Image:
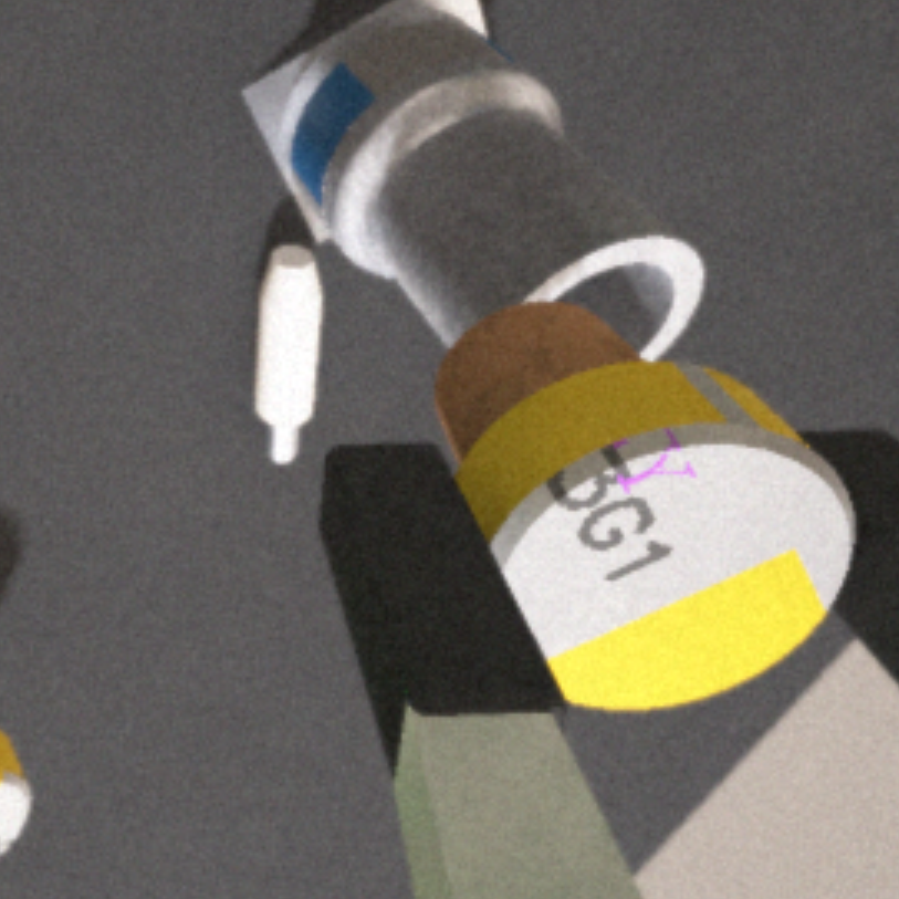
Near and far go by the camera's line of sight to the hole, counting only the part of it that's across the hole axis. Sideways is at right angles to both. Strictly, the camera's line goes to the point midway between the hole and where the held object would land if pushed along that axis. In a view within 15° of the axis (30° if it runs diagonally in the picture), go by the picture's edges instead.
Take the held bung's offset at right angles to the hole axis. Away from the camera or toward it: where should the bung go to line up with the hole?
Away from it

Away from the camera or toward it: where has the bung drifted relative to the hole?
Toward it

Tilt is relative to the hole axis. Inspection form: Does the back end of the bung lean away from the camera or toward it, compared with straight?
The back end leans 19° toward the camera.

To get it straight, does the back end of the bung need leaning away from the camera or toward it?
Away from the camera

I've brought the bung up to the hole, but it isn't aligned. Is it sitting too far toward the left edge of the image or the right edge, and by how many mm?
The left edge, 7.9 mm

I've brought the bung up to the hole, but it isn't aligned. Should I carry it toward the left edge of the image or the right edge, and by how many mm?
The right edge, 7.9 mm

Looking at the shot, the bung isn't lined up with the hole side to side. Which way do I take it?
Right

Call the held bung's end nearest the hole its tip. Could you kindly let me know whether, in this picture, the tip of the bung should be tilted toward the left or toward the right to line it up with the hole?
The tip should be tilted toward the left.

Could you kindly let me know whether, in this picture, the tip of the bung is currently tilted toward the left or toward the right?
The tip is tilted toward the right.
